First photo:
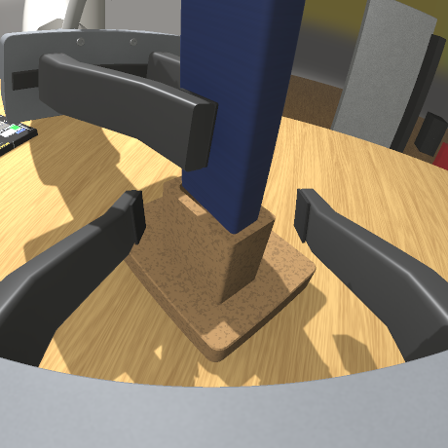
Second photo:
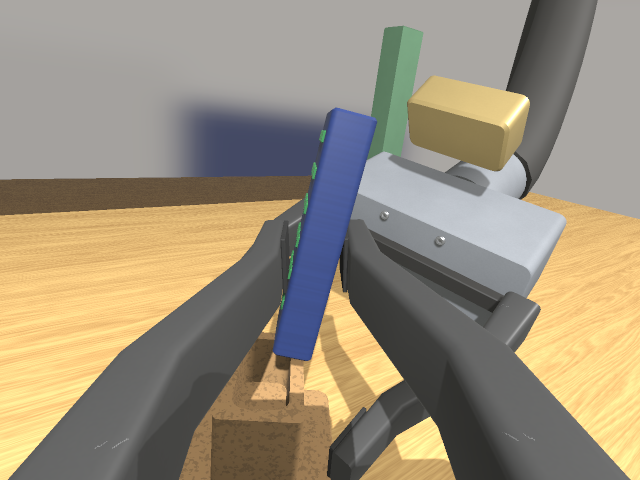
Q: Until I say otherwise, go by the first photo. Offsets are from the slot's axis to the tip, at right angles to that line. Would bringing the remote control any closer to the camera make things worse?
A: Yes
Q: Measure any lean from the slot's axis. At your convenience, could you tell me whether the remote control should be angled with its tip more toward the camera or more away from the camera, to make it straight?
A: Toward
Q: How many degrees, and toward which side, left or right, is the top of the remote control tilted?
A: 3 degrees, left
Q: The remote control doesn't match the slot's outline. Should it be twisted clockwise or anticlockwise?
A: anticlockwise
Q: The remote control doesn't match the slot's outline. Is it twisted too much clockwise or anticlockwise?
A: clockwise
